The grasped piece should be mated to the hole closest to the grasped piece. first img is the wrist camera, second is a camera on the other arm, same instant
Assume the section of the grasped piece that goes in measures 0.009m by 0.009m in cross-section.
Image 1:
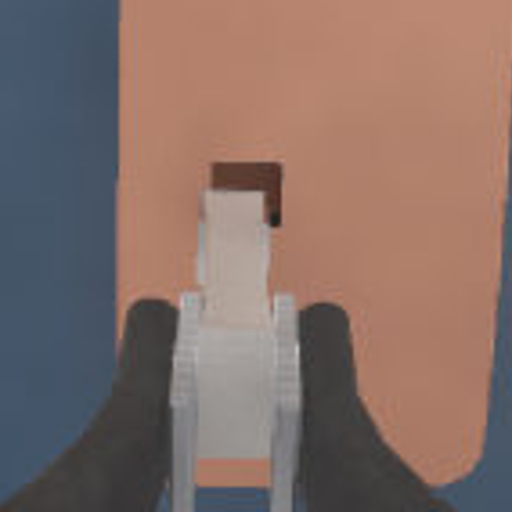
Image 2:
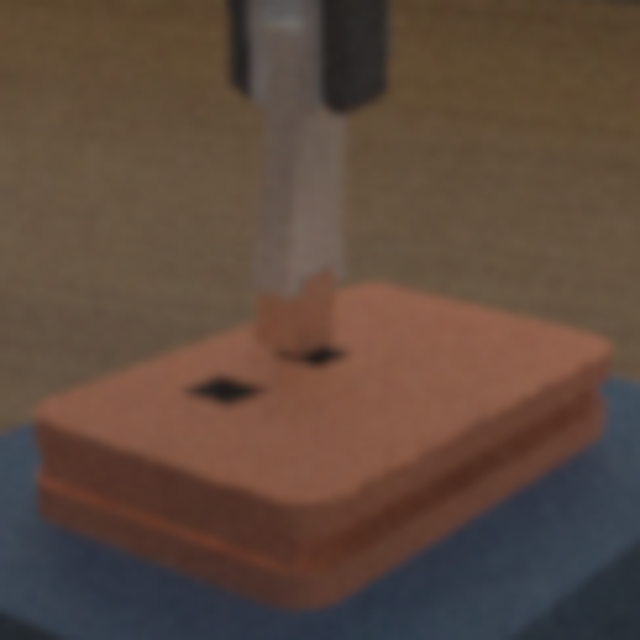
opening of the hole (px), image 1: (246, 195)
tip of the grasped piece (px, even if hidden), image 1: (232, 219)
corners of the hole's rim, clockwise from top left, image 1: (212, 162), (281, 164), (279, 227), (210, 225)
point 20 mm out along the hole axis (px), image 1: (245, 248)
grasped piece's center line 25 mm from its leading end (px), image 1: (233, 289)
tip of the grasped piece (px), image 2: (293, 343)
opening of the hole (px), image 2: (312, 354)
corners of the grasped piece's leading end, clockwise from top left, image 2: (256, 343), (288, 331), (330, 343), (298, 356)
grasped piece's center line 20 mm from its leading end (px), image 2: (300, 225)
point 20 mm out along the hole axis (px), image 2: (316, 237)
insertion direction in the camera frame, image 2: [-0.05, 0.95, 0.31]
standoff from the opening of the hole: 2.2 mm
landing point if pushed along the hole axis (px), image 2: (293, 355)
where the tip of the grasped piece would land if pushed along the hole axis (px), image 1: (232, 213)
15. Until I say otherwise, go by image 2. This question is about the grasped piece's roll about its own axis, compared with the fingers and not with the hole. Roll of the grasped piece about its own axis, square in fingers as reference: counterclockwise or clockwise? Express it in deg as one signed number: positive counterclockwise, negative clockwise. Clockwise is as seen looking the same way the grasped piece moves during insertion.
0.0
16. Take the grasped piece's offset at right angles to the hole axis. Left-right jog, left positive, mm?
-3.2 mm
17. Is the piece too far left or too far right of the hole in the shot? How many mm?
Left, 3.2 mm
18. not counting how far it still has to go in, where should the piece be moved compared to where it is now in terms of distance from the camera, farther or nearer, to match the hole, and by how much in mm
farther, 1.3 mm
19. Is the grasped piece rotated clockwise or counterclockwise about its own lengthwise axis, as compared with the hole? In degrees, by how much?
0.0 degrees
